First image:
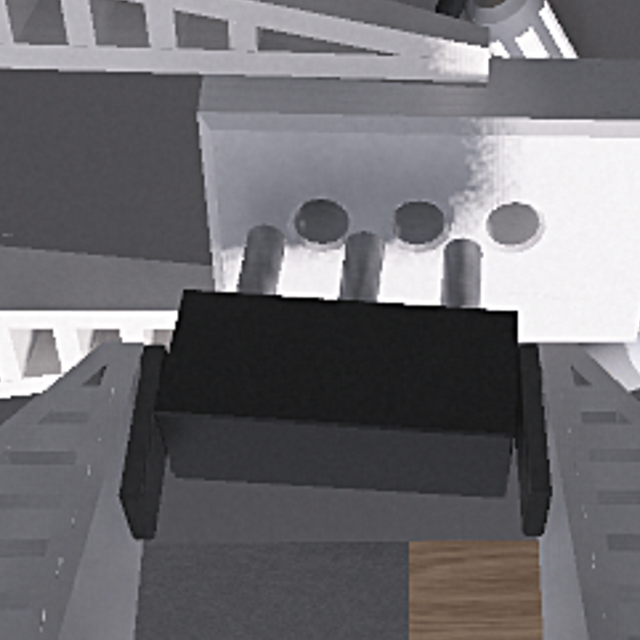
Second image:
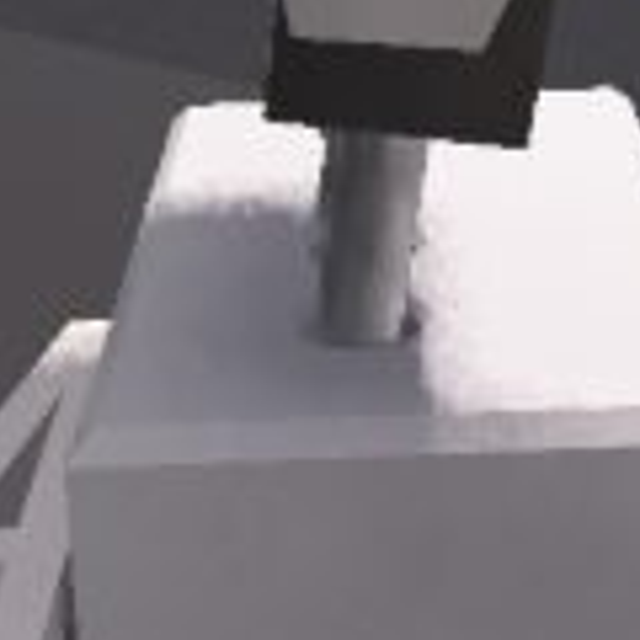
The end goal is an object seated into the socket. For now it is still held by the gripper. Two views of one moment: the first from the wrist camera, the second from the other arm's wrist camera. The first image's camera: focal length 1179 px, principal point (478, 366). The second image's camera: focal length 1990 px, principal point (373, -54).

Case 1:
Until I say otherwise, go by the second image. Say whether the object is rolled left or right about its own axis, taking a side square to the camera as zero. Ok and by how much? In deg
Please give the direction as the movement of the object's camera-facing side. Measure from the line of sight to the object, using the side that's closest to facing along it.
4° right

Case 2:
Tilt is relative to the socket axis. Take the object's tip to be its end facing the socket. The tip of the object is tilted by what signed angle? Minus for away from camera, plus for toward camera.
-7°

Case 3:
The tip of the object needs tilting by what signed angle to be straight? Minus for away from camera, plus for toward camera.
+7°

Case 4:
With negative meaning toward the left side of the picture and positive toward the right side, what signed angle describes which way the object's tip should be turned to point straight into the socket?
+10°

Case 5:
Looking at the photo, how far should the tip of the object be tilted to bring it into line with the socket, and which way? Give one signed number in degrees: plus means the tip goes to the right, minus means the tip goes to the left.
10°

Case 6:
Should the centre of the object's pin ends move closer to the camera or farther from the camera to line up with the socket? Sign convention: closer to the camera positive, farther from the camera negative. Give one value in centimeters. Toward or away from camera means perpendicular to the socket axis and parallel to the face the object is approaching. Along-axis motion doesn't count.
-0.67

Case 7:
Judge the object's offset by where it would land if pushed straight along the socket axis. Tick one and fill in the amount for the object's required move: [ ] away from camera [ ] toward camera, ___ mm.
Away from camera, 6.7 mm
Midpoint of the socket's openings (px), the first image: (418, 226)
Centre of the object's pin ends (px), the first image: (365, 244)
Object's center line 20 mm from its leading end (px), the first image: (347, 377)
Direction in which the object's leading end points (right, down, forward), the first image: [0.04, -0.80, 0.59]
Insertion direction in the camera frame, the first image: [-0.08, -0.69, 0.72]
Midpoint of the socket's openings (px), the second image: (361, 241)
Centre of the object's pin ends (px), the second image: (354, 219)
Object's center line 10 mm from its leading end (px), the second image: (376, 65)
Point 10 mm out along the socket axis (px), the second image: (354, 89)
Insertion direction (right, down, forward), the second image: [0.04, 0.97, 0.22]
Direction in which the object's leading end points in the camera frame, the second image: [-0.13, 0.94, 0.33]
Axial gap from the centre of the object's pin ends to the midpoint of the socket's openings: 0.40 cm
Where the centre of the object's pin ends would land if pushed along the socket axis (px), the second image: (358, 282)
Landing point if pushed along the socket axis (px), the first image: (364, 225)
